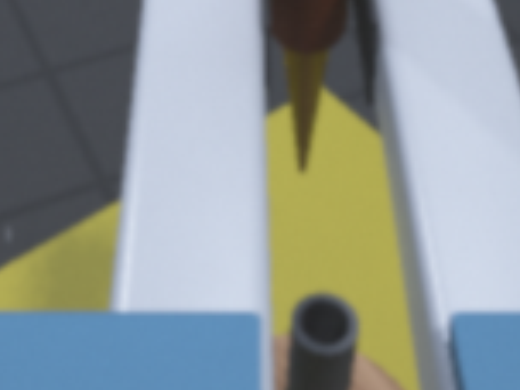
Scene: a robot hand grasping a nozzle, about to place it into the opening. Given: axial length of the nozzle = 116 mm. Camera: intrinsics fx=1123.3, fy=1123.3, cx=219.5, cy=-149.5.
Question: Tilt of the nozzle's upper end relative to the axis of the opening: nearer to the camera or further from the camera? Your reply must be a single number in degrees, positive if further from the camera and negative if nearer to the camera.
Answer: -18

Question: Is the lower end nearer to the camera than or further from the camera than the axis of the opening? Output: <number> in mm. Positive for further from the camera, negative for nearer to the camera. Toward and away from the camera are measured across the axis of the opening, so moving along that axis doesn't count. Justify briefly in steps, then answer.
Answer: Lower end at [302, 169], opening at [325, 322]
Gap along the axis ≈ 8.2 mm
Pushed straight in, it lands at [299, 201]
Its miss has a component of 116.3 px further from the camera
Scale that way ≈ 4.86 px/mm
Offset = 116.3 / 4.86 = 23.9 mm
So: 23.9

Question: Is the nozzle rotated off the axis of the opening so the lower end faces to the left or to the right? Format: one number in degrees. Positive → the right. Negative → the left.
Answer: 1

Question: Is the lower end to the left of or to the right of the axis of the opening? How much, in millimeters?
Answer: 6.3 mm left

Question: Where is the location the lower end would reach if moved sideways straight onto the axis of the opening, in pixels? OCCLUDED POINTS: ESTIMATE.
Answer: [328, 289]
